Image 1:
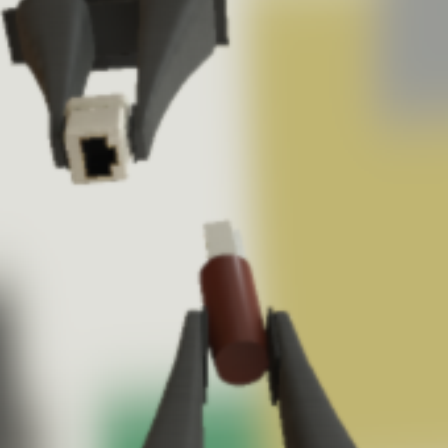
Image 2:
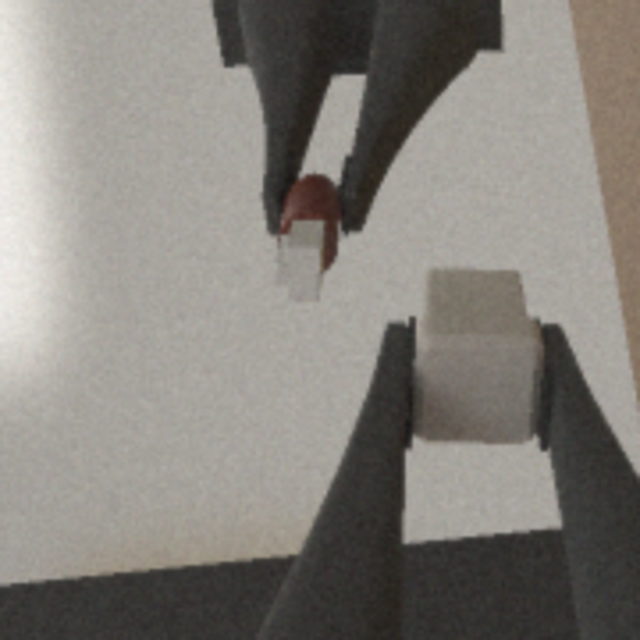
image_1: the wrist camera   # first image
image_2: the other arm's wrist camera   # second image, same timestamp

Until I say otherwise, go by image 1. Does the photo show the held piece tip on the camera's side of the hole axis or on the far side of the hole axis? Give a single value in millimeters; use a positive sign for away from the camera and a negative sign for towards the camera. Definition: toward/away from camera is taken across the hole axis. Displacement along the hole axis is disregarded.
+8
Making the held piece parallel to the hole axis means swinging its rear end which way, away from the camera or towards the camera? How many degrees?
towards, 5 degrees
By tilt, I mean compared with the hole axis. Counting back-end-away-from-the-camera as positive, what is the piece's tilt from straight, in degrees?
5 degrees
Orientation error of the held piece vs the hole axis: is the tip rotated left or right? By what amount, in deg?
left, 3 degrees
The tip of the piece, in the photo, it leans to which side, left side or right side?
left
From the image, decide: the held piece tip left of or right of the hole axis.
right
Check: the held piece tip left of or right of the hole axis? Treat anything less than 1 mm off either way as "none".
right
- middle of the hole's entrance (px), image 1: (96, 157)
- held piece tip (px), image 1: (218, 240)
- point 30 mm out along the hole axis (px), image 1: (87, 209)
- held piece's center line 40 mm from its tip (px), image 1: (239, 352)
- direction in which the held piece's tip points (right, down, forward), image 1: [-0.10, -0.55, 0.83]
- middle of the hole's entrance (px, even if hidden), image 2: (470, 310)
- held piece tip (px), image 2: (303, 275)
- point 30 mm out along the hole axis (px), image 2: (464, 230)
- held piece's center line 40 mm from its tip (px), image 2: (314, 203)
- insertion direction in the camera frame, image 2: [0.04, 0.40, -0.91]
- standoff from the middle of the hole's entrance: 31 mm
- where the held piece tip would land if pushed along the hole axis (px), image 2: (285, 365)
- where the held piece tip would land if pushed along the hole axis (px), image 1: (211, 183)
